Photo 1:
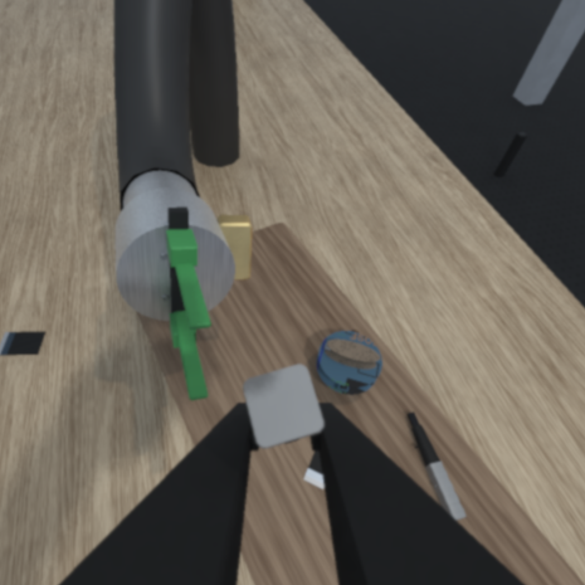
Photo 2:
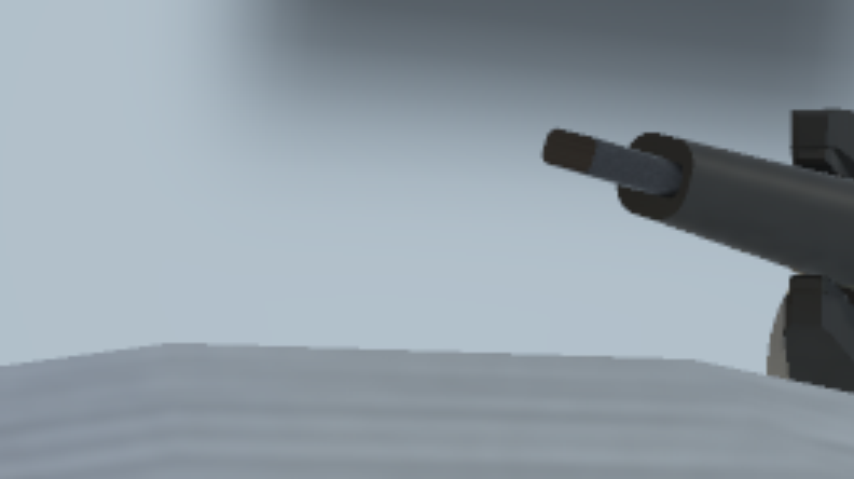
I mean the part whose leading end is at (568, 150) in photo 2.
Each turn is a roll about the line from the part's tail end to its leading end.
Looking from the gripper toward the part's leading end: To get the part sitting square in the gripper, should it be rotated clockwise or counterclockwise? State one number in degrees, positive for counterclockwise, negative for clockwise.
-16
